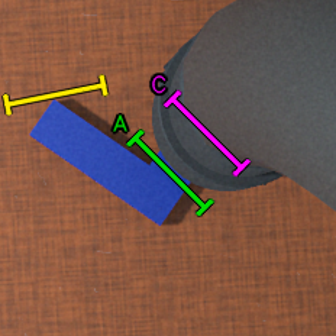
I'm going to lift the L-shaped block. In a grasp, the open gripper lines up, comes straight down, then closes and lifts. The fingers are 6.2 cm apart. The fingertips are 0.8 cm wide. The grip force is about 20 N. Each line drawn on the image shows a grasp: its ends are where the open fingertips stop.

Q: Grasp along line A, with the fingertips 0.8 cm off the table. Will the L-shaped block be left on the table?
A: No
